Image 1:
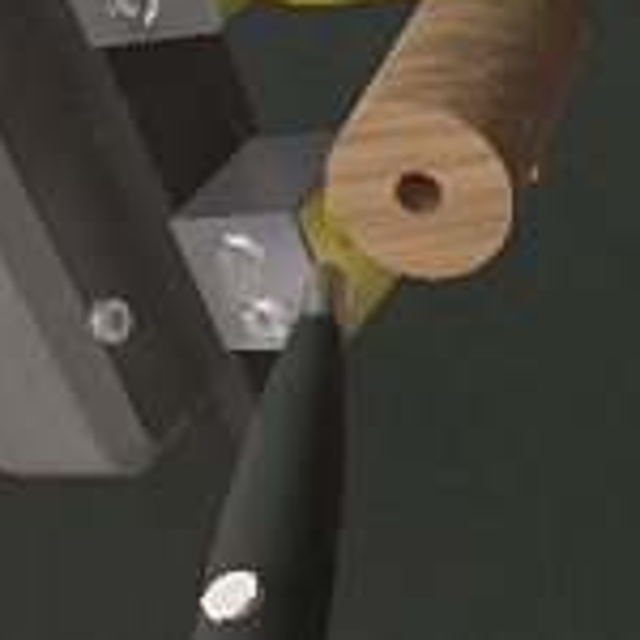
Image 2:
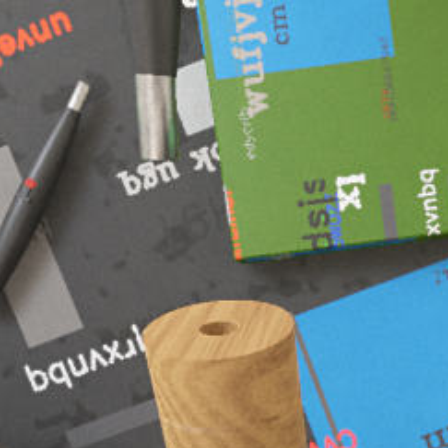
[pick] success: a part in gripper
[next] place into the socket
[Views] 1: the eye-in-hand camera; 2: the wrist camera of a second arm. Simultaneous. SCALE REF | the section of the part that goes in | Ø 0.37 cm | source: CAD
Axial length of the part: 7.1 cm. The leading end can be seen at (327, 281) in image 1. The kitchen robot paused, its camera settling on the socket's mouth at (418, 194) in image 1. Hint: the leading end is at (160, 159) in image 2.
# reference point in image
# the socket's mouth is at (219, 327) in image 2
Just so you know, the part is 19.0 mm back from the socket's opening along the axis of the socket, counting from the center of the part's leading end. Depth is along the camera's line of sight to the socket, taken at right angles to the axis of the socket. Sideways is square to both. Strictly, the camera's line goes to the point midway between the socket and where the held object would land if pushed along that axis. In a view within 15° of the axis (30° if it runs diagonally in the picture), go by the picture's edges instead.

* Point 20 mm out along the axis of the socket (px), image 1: (357, 313)
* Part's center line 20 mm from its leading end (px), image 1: (298, 435)
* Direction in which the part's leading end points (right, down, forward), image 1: [0.00, -0.68, 0.73]
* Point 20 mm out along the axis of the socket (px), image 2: (190, 145)
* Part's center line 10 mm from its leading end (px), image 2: (153, 47)
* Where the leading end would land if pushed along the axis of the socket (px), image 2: (192, 334)
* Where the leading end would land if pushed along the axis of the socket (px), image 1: (389, 170)
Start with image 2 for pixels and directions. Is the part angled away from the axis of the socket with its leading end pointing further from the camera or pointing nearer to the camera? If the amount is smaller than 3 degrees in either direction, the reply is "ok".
Nearer
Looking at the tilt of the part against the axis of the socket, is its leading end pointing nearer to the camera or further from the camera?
Nearer
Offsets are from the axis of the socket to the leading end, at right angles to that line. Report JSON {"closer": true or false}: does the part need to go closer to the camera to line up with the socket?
{"closer": false}
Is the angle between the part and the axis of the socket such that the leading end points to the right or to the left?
Left
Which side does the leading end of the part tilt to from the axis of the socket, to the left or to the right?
Left
